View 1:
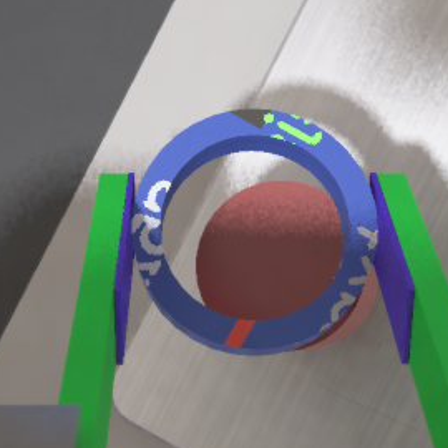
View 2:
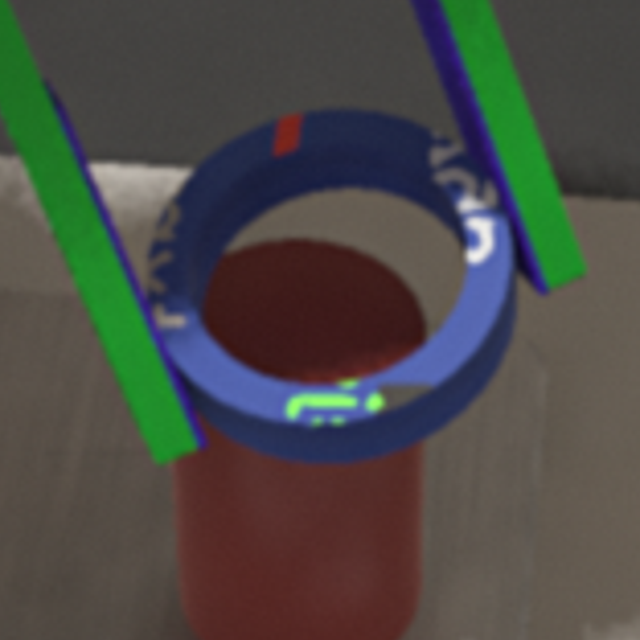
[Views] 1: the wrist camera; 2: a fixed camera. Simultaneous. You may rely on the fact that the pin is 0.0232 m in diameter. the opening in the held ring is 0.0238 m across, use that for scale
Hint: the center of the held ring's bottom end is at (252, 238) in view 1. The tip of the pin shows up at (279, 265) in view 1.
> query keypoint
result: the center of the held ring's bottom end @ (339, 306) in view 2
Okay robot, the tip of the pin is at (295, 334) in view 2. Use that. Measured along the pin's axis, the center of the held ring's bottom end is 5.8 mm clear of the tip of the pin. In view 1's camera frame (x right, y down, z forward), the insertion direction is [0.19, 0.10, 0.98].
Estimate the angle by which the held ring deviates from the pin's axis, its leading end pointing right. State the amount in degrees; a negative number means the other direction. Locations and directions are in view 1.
-11
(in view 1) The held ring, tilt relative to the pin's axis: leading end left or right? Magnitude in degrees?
left, 11°
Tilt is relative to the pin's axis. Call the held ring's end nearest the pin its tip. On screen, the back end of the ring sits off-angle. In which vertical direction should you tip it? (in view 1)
Down
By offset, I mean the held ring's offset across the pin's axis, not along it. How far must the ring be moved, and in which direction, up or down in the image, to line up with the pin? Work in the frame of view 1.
3 mm down
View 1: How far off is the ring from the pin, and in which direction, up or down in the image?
3 mm up
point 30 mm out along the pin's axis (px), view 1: (245, 251)
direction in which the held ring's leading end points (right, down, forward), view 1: [0.00, 0.24, 0.97]
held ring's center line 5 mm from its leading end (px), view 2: (331, 276)
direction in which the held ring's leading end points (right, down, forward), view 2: [0.10, 0.50, 0.86]
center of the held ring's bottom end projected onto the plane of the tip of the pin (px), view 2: (339, 351)
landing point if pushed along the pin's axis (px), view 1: (258, 241)
